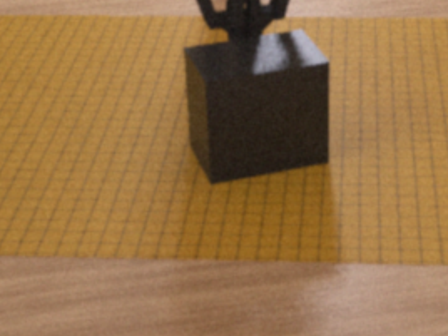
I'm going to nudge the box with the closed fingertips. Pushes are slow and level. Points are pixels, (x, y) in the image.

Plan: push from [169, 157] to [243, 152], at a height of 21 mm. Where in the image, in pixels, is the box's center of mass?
[257, 105]

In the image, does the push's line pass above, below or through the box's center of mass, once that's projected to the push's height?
Below it

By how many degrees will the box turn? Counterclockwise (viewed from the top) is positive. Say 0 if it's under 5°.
32
